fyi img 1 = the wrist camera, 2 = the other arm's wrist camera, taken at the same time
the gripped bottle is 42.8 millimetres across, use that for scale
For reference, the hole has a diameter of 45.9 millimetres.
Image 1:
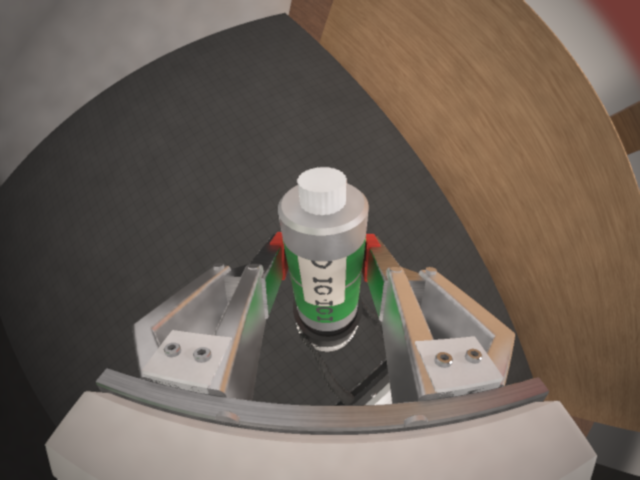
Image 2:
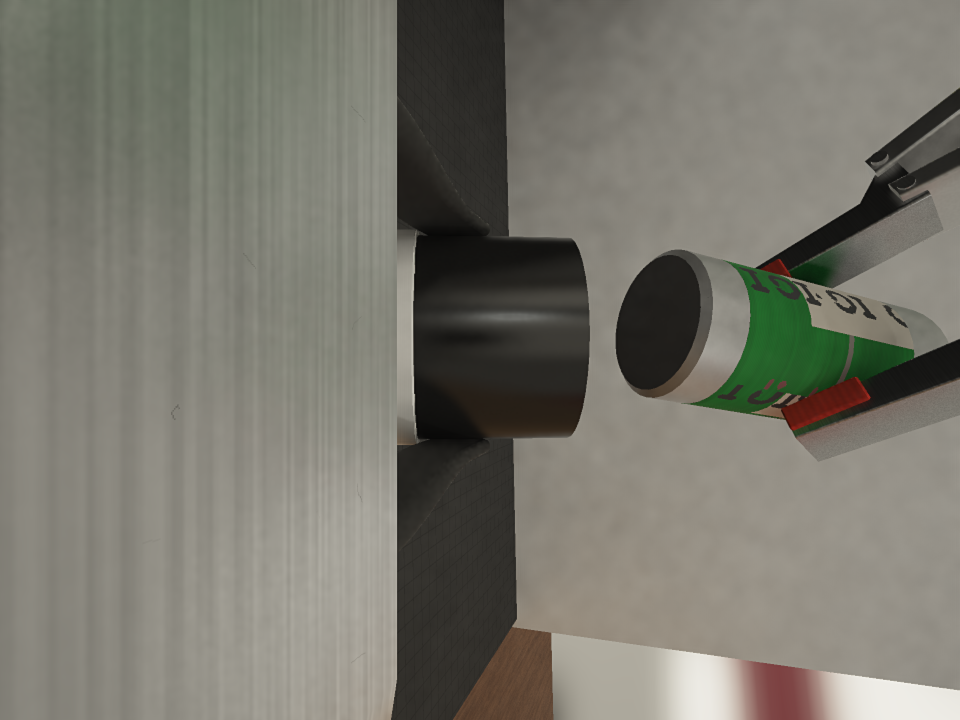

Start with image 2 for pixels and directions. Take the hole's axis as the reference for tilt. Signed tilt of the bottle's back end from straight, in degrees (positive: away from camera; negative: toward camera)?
+13.1°

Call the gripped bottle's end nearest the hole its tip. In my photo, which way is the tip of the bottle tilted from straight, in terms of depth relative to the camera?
Toward the camera

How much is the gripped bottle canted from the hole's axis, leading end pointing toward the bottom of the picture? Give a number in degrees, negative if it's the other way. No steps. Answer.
-9.8

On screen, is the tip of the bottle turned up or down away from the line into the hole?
up

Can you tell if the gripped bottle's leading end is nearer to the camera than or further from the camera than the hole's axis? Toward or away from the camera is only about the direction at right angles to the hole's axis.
nearer

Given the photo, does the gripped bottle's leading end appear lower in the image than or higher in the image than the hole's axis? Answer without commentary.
higher

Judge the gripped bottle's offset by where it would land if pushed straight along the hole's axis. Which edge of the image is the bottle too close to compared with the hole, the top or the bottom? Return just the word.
top

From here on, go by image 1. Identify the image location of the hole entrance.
(327, 306)

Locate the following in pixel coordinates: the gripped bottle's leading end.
(327, 305)

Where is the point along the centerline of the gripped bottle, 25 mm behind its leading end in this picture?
(326, 285)

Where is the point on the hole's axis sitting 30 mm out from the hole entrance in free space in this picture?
(328, 295)

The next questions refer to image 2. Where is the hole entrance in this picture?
(563, 338)

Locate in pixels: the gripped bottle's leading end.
(653, 322)

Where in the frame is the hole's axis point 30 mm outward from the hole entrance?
(664, 338)

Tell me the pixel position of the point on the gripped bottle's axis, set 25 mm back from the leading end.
(723, 337)

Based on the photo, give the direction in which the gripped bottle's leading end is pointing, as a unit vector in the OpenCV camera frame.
[-0.94, -0.16, -0.29]

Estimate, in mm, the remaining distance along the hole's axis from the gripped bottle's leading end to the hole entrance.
25.0 mm

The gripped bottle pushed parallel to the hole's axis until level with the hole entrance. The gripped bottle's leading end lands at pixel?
(566, 322)

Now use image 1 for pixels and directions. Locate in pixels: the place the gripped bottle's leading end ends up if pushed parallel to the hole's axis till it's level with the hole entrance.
(327, 313)

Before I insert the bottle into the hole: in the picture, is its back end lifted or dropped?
Lifted

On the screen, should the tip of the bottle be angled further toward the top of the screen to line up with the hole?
Yes

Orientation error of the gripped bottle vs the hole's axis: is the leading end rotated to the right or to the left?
right

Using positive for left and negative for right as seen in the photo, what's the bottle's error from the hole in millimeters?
+0.6 mm

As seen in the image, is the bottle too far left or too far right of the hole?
Too far left
